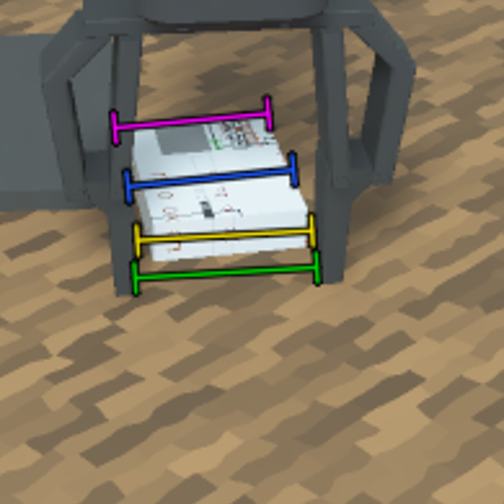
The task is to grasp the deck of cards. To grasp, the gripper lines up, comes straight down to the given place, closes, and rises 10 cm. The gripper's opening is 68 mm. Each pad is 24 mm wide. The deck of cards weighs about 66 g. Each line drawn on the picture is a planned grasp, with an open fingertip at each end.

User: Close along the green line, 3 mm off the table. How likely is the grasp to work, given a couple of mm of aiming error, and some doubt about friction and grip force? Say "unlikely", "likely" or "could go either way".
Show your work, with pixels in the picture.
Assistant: Open fingertips: (135, 278) and (316, 267)
Way in: clear.
Between the pads: nothing. They close 3 mm to the side of it.
Answer: unlikely
